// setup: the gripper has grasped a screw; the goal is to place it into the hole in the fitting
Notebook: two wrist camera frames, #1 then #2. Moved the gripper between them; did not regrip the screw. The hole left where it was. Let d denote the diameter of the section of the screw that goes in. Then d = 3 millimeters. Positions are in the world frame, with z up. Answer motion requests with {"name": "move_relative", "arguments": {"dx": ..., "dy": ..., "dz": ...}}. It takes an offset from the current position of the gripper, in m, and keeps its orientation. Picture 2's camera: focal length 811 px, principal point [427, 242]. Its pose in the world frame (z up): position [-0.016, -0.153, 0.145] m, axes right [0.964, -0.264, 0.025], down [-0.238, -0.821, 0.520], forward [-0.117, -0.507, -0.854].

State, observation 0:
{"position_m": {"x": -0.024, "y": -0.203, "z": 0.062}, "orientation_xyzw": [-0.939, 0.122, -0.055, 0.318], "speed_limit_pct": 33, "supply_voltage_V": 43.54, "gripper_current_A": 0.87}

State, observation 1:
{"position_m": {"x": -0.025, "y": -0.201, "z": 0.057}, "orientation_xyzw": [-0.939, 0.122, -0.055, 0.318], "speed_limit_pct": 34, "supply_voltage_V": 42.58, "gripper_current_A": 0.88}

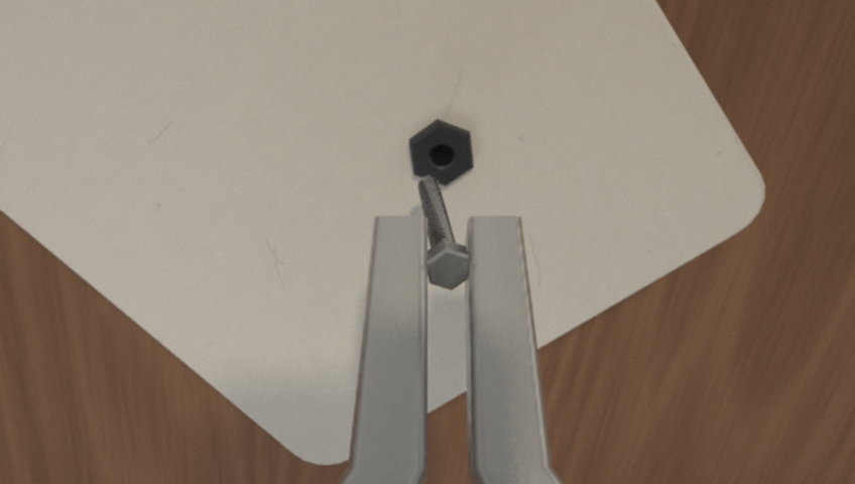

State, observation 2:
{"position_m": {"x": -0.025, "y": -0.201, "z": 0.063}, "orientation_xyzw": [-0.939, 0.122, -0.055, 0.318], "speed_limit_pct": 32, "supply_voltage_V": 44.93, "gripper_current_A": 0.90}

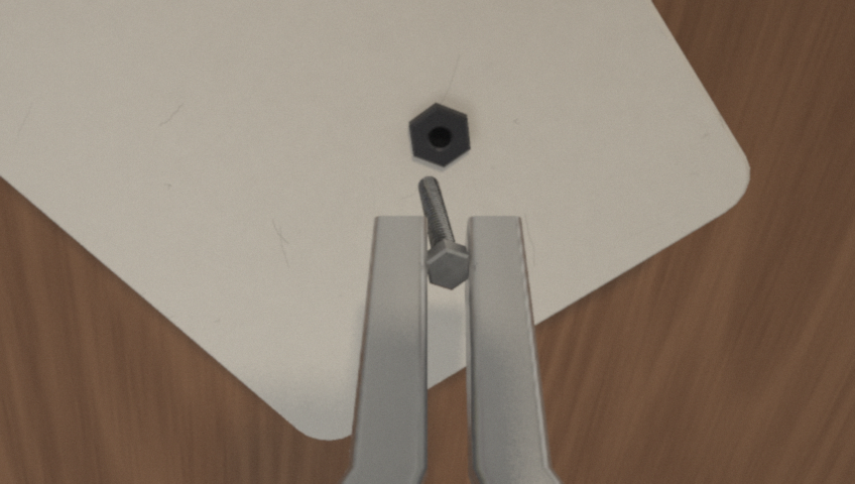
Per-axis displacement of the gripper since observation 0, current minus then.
{"x": -0.001, "y": 0.002, "z": 0.001}

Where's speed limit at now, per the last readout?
32%

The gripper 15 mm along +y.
{"name": "move_relative", "arguments": {"dx": 0.000, "dy": 0.015, "dz": 0.000}}
